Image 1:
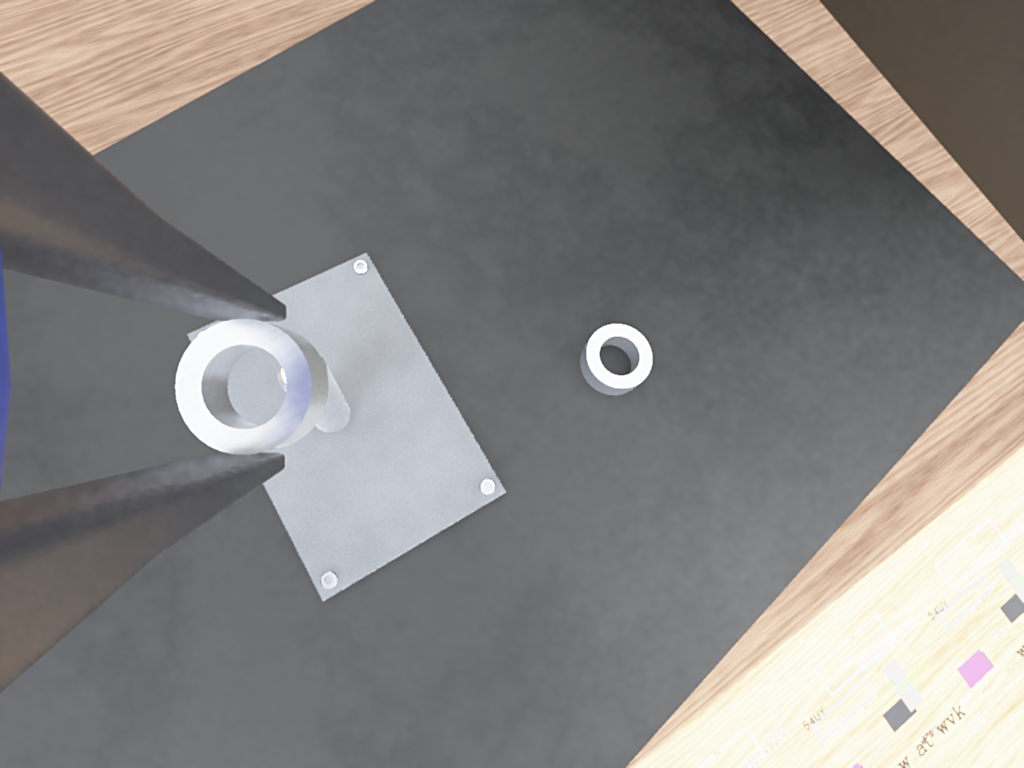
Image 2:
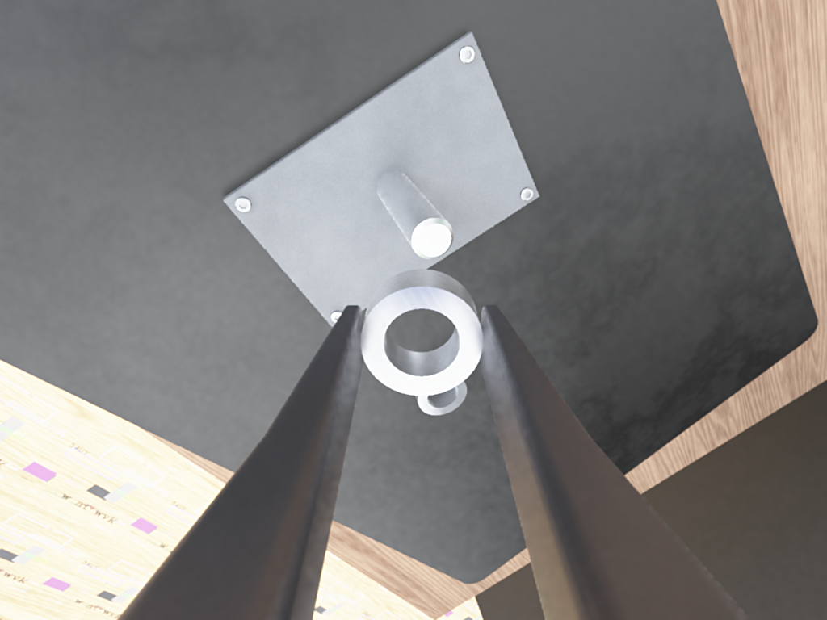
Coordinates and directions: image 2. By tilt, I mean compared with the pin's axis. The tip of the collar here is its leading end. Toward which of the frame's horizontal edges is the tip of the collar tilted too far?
Toward the bottom edge
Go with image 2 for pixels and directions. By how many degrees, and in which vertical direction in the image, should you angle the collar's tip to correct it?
7.5° up
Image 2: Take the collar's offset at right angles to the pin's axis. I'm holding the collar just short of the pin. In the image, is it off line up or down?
down
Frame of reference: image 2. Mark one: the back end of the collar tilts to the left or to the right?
left
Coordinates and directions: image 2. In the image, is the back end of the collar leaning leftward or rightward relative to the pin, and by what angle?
Leftward, 15.1°
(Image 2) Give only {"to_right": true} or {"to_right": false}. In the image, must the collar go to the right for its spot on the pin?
{"to_right": true}
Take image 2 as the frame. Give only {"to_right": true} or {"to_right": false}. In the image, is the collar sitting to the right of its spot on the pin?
{"to_right": false}
